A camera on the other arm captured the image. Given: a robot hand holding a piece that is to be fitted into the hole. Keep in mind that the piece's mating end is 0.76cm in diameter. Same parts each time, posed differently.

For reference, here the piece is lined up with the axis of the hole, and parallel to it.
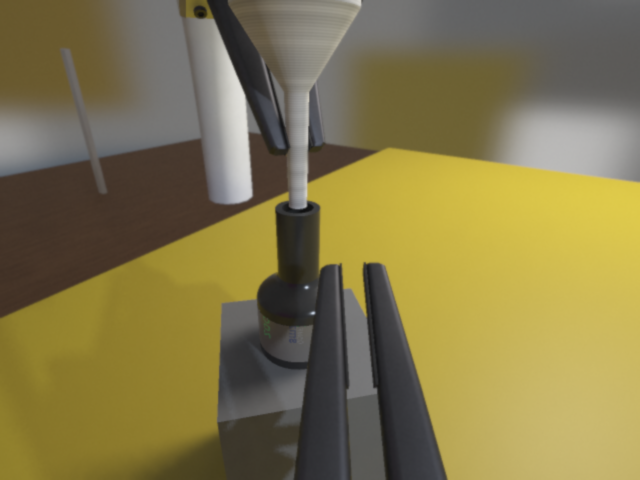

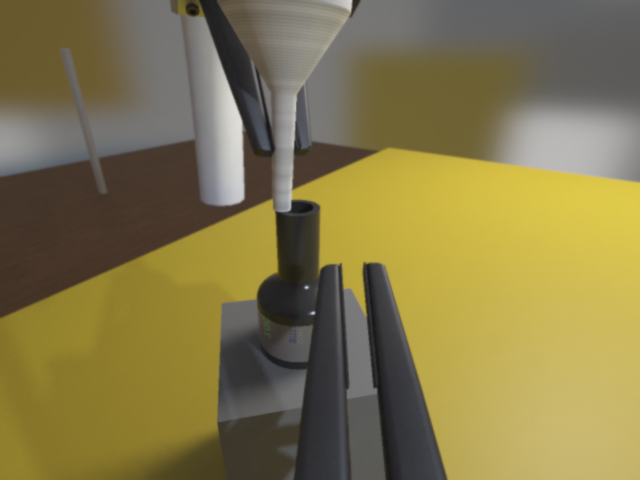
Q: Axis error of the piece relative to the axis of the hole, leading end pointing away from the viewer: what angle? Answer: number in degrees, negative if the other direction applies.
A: -1

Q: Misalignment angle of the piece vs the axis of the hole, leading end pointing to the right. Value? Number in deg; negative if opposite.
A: -3
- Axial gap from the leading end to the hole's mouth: 0.3 mm
